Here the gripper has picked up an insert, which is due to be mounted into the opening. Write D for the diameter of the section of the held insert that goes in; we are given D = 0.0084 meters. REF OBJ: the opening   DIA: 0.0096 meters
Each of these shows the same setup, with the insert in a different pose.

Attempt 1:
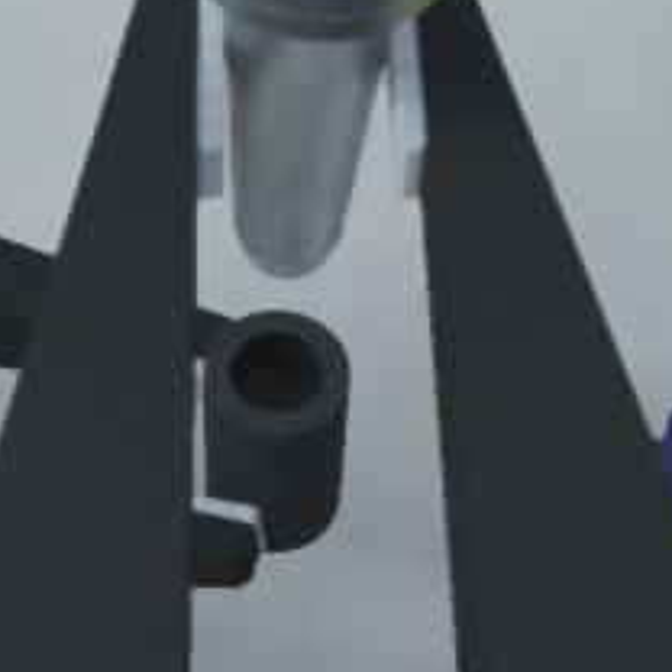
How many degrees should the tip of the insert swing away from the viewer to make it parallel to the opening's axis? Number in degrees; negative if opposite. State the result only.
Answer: -9
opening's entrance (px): (277, 371)
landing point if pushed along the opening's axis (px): (278, 410)
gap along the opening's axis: 27 mm

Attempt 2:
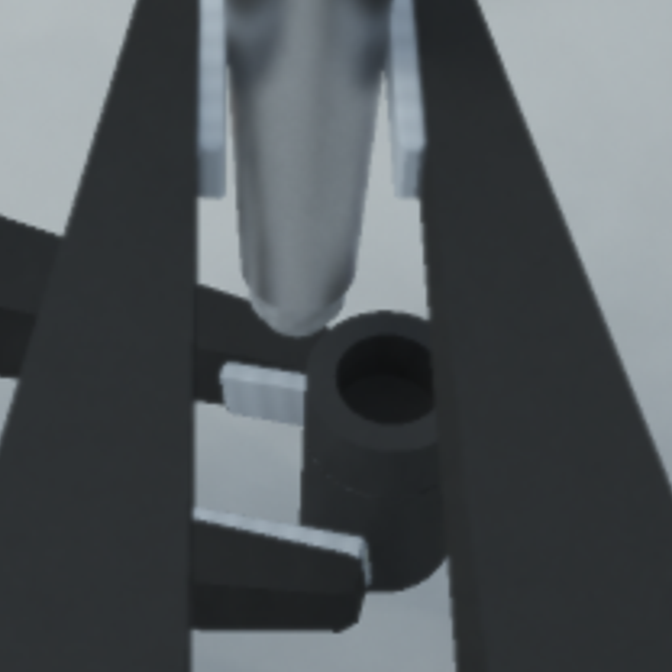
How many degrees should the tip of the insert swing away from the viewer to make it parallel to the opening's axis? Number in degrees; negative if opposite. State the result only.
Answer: 0
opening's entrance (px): (389, 378)
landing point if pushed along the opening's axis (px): (295, 352)
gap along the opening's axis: 6 mm

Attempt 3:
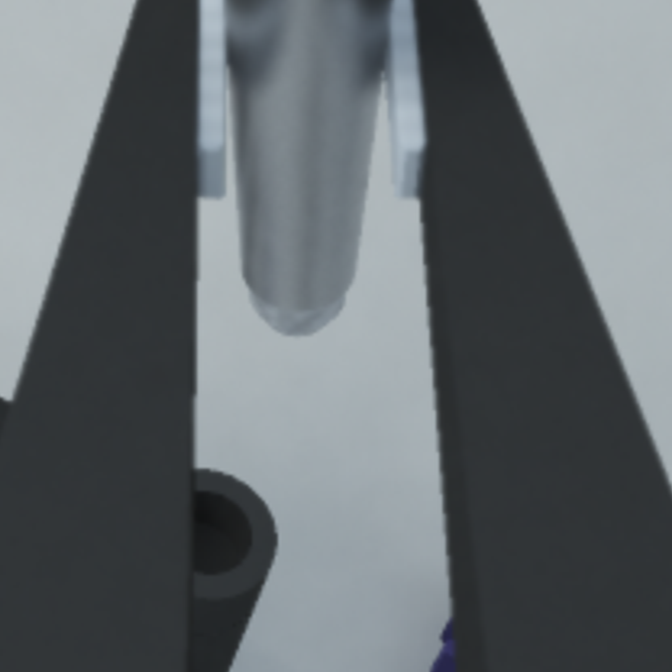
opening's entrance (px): (206, 532)
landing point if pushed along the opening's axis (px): (208, 556)
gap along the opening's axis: 42 mm
